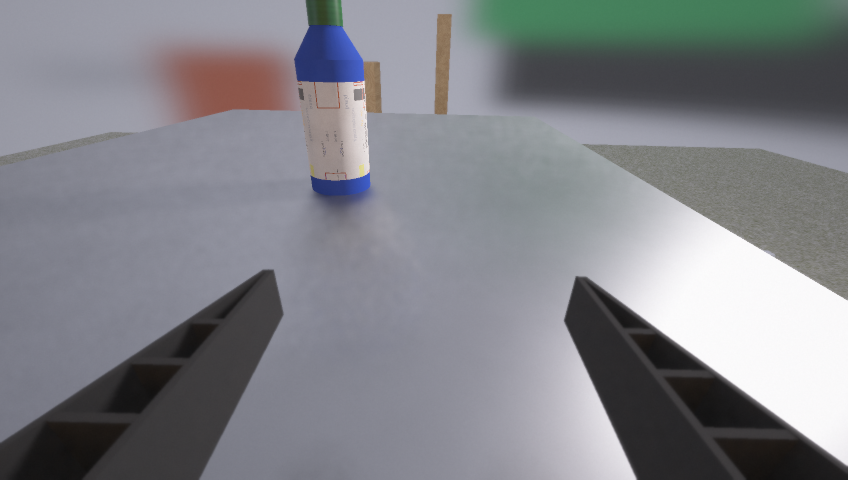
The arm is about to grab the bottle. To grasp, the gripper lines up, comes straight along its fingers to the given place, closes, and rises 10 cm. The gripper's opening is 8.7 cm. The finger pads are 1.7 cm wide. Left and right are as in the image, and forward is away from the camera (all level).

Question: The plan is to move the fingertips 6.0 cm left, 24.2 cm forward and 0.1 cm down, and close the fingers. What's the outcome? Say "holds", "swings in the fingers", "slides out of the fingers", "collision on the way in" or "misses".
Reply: collision on the way in

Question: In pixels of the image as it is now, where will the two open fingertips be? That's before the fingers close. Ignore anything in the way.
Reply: [312, 135] and [406, 137]

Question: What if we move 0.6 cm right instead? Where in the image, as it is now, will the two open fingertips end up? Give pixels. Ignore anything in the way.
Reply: [300, 293] and [590, 299]

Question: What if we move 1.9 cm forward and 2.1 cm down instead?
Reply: [307, 308] and [538, 314]

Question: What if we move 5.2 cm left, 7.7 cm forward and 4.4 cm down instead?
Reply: [251, 273] and [407, 276]

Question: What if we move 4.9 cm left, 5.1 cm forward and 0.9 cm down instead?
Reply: [213, 238] and [410, 243]
